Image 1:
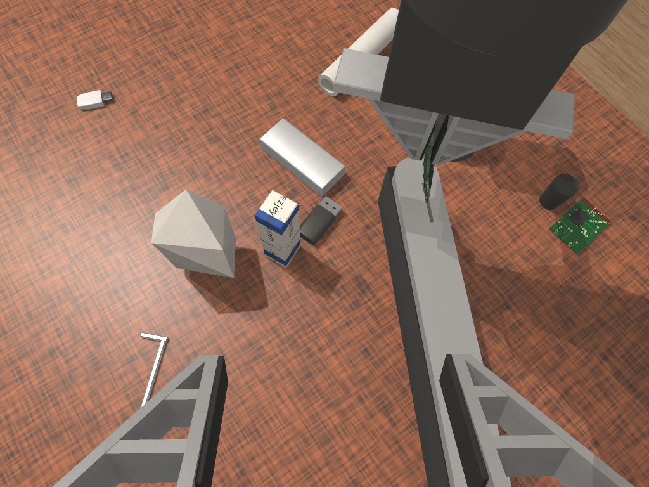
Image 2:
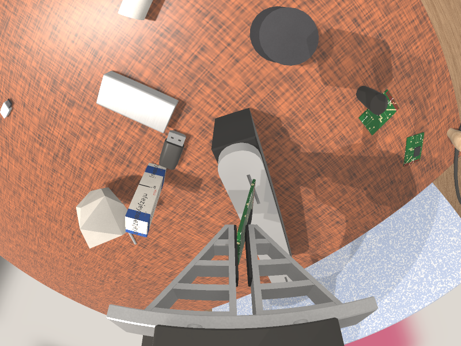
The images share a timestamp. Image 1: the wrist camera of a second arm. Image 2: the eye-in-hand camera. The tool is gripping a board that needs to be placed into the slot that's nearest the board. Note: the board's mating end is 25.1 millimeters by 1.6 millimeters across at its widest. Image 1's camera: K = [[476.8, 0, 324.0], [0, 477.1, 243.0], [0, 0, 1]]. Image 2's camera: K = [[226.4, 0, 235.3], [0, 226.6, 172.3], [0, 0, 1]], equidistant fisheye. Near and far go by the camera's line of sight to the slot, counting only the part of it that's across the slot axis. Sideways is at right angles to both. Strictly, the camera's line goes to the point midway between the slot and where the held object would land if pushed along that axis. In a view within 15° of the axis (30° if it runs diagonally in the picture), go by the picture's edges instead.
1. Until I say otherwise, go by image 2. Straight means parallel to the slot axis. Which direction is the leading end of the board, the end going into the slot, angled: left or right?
right
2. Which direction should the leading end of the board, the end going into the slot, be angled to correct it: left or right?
left
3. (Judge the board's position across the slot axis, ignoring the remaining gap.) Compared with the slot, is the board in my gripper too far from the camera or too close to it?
It's too close to the camera.
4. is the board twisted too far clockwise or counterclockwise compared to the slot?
clockwise
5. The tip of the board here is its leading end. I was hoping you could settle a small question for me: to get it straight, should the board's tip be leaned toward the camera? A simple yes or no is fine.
Yes
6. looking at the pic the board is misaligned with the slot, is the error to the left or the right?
to the left
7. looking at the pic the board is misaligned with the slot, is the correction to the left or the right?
to the right
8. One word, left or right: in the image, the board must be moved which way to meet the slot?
right
